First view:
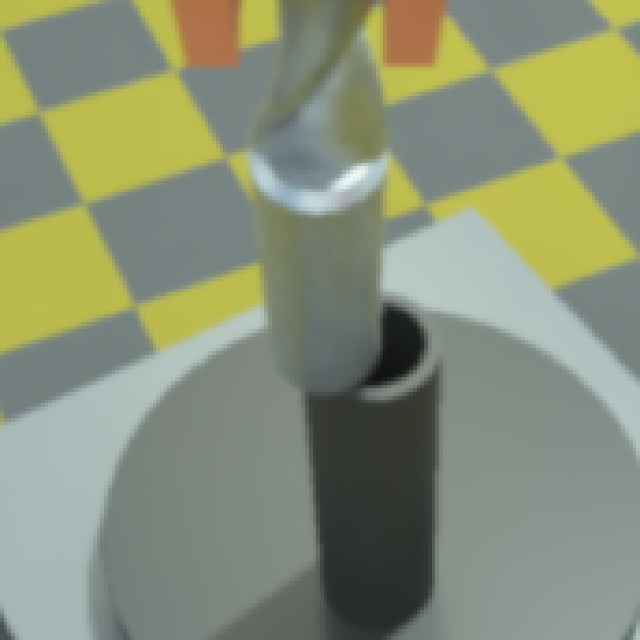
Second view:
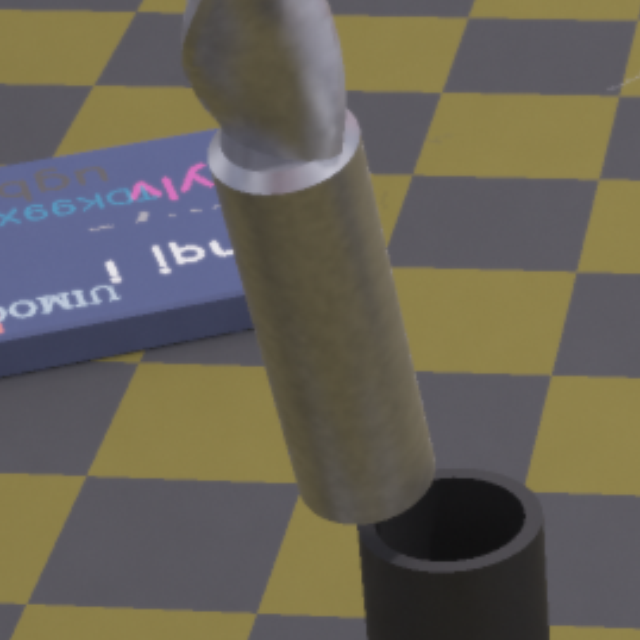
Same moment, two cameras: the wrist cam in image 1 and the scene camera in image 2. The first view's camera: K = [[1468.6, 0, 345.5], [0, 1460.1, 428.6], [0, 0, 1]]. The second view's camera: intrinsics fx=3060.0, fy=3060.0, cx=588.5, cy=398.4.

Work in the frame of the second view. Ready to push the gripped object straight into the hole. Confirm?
Not yet. Swing the gripped object's upper end 6° right and 12° farther from the camera, pivoting on its lower end. Move the gripped object 0.7 cm right and 0.1 cm farther from the camera. Then slide it straight in.
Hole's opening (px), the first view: [370, 343]
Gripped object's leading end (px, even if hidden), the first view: [324, 348]
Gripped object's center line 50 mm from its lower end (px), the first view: [315, 65]
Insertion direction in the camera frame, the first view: [0.03, 0.60, 0.80]
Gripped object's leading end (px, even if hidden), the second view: [369, 483]
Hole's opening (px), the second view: [450, 518]
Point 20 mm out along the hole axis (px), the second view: [436, 320]
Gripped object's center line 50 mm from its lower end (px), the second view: [252, 20]
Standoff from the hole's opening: 0.5 cm
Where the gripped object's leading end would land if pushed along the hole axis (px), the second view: [373, 530]
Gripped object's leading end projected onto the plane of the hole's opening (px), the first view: [326, 376]
